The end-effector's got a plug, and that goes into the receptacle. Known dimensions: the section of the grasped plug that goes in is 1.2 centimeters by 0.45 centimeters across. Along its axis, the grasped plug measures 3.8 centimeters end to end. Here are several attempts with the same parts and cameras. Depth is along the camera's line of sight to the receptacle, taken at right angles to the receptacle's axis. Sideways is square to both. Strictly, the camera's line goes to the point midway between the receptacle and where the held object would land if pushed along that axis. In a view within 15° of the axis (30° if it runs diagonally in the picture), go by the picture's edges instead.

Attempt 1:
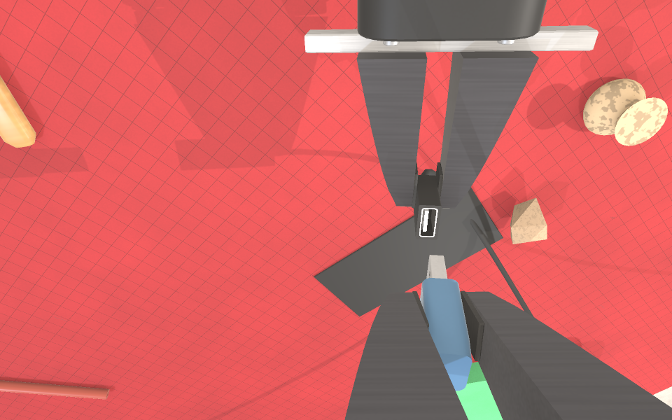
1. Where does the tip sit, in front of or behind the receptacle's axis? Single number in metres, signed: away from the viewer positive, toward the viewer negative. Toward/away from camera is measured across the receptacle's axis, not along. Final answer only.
0.0001
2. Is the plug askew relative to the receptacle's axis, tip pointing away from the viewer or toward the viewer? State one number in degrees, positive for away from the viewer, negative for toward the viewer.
0
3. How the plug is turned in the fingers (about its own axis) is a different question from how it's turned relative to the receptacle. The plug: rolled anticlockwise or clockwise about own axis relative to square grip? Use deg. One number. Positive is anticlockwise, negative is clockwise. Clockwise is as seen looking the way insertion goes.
1
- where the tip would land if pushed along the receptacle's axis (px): (428, 223)

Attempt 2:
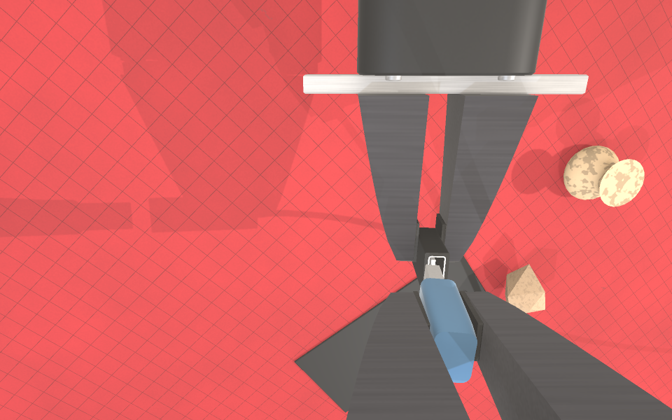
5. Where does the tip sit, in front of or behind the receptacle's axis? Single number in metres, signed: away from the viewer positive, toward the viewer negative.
-0.0013
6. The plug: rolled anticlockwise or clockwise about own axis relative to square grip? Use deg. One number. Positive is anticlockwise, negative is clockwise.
-3
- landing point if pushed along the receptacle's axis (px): (427, 273)

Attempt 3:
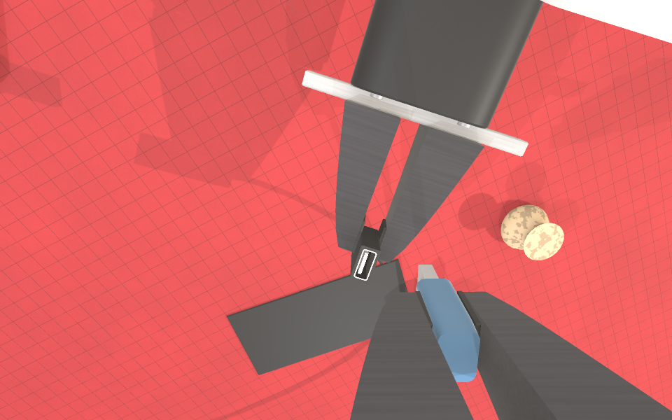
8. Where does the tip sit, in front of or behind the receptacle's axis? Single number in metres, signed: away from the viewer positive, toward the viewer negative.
-0.0046
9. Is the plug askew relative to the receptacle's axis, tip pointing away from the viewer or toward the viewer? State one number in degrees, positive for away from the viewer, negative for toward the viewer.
-1
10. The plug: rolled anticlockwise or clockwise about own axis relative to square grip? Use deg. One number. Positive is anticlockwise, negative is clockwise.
0
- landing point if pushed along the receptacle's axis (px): (413, 247)

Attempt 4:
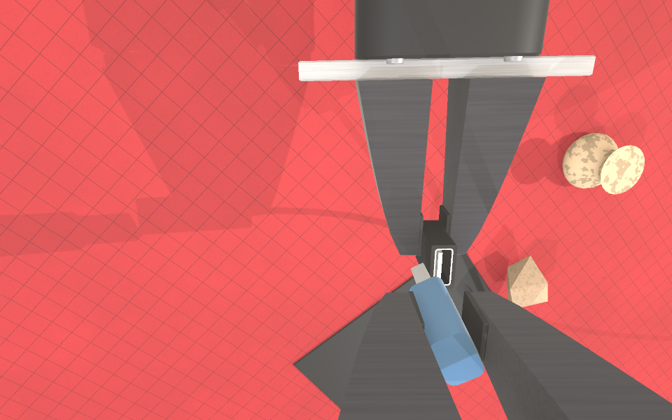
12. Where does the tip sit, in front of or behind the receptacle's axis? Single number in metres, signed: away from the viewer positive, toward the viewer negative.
0.0009
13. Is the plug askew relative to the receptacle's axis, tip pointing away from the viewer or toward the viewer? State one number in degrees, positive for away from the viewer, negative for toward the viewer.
-2
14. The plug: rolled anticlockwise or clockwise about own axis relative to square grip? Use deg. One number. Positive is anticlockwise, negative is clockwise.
27
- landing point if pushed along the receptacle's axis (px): (423, 278)

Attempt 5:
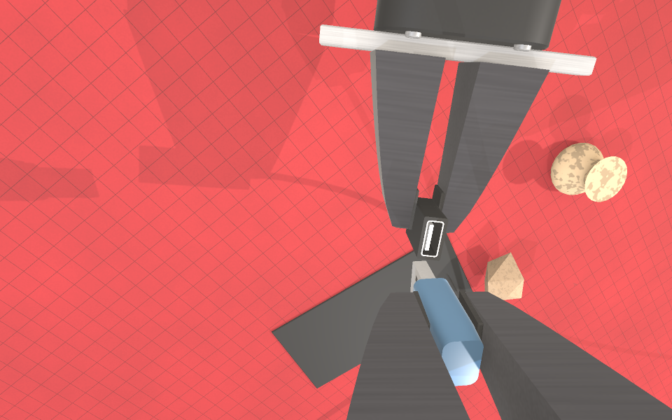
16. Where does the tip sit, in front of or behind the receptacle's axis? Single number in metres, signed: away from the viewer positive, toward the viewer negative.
0.0052
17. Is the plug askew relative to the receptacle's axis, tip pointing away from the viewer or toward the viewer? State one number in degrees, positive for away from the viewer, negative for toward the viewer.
-7
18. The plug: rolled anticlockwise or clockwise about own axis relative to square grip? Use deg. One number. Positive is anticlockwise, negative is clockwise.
0
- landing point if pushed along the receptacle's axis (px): (412, 263)

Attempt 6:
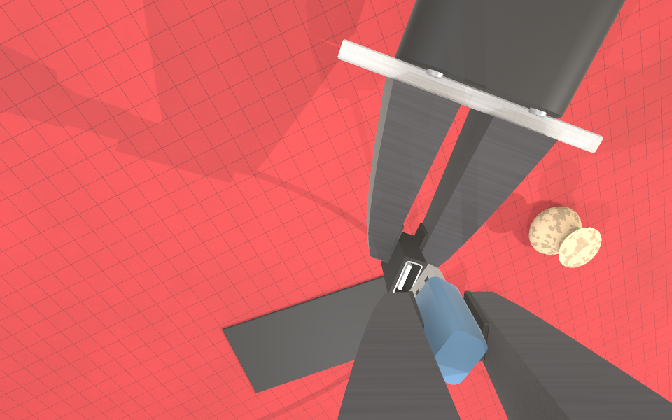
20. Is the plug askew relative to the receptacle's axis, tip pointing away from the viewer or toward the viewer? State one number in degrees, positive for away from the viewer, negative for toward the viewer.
0
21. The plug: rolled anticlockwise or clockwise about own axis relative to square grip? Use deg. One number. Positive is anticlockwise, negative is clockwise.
-30
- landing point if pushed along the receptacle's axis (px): (422, 276)
